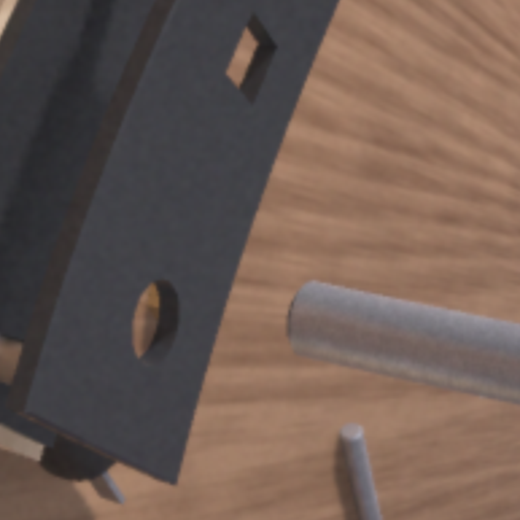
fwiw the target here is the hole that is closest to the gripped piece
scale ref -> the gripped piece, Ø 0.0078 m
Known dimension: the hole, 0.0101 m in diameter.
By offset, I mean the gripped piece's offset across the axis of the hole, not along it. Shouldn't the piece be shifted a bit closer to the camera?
No
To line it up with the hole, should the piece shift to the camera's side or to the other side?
the other side
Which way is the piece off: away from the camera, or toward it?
toward
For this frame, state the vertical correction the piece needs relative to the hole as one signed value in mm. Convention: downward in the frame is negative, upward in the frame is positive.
-4.2 mm
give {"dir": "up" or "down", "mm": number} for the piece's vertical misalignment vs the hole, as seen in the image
{"dir": "up", "mm": 4.2}
